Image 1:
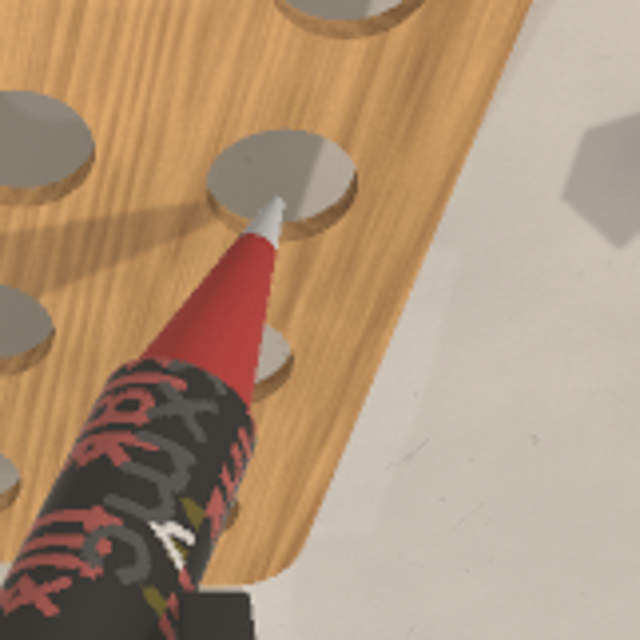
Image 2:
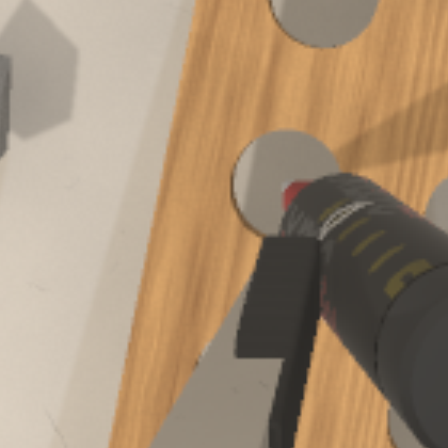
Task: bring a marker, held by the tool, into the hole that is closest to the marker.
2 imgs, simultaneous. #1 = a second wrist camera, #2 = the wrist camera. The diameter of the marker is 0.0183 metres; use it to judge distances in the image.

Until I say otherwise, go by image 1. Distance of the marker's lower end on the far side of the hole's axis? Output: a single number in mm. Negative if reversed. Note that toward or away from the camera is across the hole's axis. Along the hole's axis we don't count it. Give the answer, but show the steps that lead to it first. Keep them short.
Leading end at x=277, y=201, hole at x=281, y=187
Gap along the axis ≈ 2.3 mm
Pushed straight in, it lands at x=276, y=190
Its miss has a component of 2.1 px to the far side
Scale that way ≈ 5.65 px/mm
Offset = 2.1 / 5.65 = 0.4 mm
Final answer: 0.4
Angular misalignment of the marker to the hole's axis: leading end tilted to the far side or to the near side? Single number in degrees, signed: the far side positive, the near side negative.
5
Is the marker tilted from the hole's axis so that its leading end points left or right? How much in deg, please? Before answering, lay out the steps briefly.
Leading end at x=277, y=201
50 mm back along its center line: x=150, y=478
If it were straight, that would be at x=304, y=512
The difference has a component of 149.5 px left
At about 9.28 px/mm, that's 149.5 / 9.28 = 16.1 mm
Its rear end leans asin(16.1 / 50) = 19° that way, so its leading end points right
Final answer: Right, 19°
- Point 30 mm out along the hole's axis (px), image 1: x=296, y=356
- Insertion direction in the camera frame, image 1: [0.03, -0.66, 0.75]
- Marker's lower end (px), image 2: x=287, y=186
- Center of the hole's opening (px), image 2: x=286, y=186
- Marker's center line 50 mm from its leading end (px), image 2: x=356, y=250
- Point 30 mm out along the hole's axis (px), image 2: x=257, y=215
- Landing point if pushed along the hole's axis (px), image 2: x=289, y=184
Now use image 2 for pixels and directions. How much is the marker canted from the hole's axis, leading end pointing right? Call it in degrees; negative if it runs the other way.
-19
